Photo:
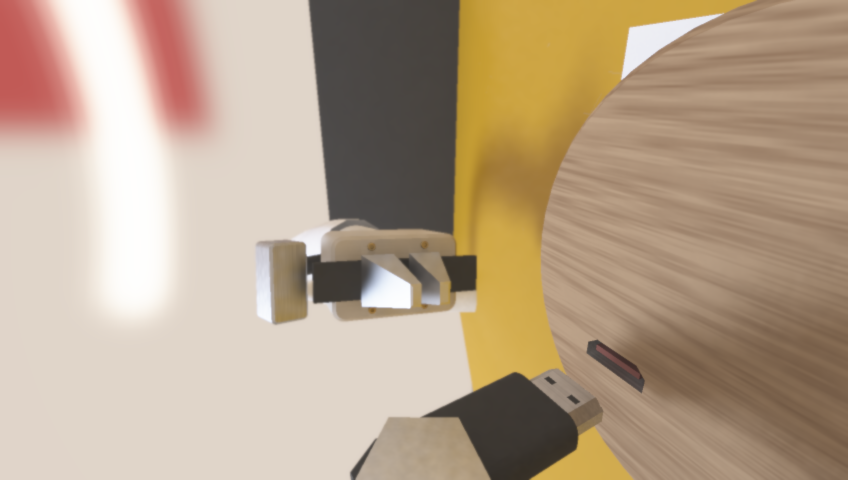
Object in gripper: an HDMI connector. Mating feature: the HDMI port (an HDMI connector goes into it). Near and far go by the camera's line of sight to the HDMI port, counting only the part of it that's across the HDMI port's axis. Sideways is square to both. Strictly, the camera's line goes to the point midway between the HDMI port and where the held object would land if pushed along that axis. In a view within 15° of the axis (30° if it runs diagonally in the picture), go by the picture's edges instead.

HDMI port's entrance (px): (614, 362)
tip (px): (575, 390)
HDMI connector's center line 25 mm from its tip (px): (478, 443)
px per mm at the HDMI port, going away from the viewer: 3.3
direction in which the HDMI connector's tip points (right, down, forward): [0.88, -0.24, 0.42]
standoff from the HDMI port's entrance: 10 mm
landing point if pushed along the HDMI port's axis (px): (610, 376)
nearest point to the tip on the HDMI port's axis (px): (578, 375)
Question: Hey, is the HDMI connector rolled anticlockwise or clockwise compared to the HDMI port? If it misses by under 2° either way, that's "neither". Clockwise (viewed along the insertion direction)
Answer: neither
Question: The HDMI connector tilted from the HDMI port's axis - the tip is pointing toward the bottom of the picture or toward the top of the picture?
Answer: up
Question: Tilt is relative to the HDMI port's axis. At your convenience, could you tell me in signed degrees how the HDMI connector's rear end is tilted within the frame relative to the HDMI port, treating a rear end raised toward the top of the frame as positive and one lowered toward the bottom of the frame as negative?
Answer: -5.7°
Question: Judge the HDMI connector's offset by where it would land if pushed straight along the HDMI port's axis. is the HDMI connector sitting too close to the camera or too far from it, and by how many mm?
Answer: too far from the camera, 3 mm
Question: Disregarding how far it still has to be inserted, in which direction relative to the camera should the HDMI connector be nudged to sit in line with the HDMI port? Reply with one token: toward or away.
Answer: toward
